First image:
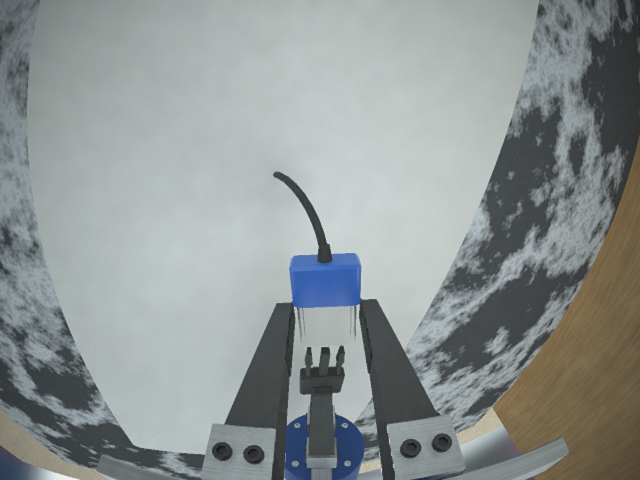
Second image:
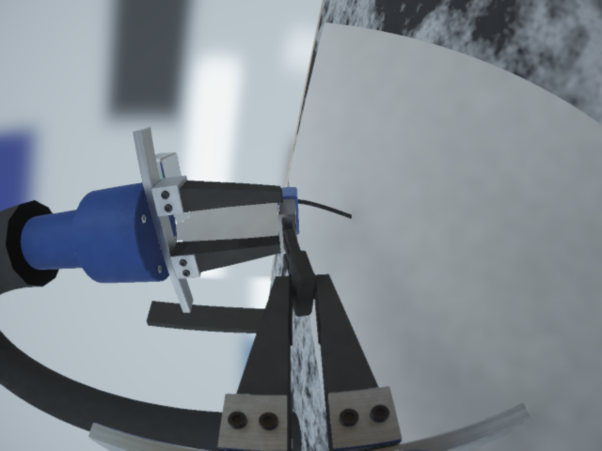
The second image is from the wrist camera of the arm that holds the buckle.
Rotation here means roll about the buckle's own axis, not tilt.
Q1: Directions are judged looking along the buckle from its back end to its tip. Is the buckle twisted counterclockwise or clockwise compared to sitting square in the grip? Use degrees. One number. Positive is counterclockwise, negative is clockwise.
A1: -6

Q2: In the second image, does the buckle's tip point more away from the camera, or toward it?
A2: Away
